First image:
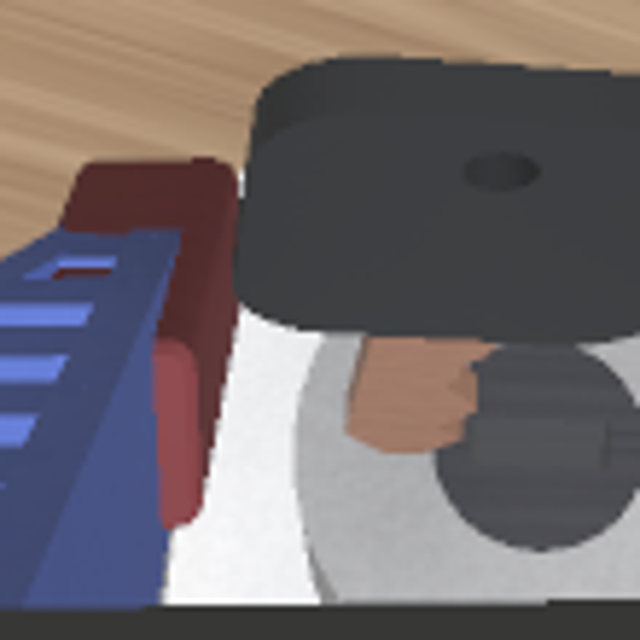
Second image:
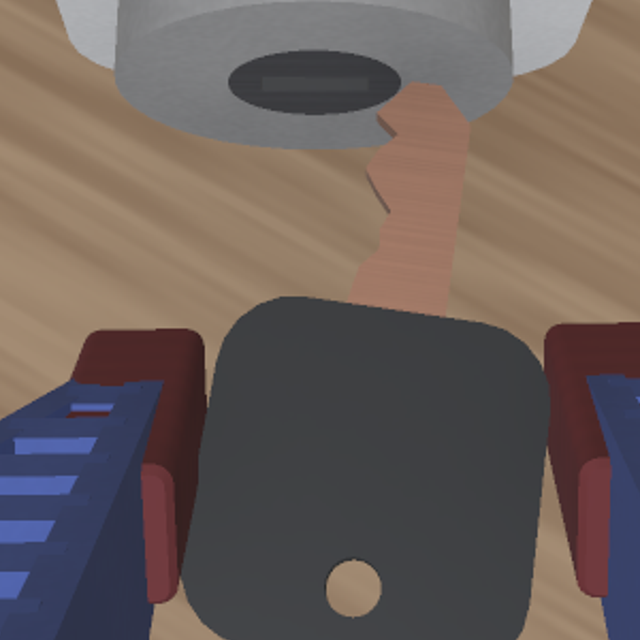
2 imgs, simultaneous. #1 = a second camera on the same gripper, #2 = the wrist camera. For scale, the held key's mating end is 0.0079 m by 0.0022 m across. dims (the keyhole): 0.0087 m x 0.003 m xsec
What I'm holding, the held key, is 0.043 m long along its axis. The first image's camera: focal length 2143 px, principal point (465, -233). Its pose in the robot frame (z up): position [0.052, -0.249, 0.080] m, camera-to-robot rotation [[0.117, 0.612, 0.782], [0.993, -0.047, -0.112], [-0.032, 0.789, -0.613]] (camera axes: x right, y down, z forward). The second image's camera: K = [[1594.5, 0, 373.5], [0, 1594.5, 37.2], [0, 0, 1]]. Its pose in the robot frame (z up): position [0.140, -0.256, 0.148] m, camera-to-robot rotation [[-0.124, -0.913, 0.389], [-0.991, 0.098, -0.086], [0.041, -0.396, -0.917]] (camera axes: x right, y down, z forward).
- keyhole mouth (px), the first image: (539, 442)
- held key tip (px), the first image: (400, 437)
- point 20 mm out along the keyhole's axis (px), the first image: (547, 314)
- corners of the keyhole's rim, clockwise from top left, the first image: (472, 417), (606, 421), (606, 468), (471, 463)
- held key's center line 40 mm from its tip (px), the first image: (505, 127)
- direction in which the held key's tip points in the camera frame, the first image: [-0.15, 0.63, 0.76]
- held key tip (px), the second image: (426, 88)
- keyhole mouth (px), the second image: (314, 83)
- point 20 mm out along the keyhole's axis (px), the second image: (313, 331)
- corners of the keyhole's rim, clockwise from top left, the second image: (260, 76), (369, 77), (368, 91), (260, 90)
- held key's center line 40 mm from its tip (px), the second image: (349, 612)
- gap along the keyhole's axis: 0 mm
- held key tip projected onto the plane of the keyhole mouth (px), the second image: (425, 84)
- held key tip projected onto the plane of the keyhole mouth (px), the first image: (400, 439)
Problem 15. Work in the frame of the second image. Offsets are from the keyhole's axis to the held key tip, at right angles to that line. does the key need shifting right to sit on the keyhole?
no
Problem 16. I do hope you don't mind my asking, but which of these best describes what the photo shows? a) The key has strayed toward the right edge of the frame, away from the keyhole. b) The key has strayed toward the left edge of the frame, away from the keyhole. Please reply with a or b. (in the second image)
a
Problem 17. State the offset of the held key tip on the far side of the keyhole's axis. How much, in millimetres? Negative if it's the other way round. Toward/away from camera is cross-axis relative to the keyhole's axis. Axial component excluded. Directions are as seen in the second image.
0
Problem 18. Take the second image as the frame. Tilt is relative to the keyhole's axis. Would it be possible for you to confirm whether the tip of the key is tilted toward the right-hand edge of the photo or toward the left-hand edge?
It is tilted toward the right-hand edge.
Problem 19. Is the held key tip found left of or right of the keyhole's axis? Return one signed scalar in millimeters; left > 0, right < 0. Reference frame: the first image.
9
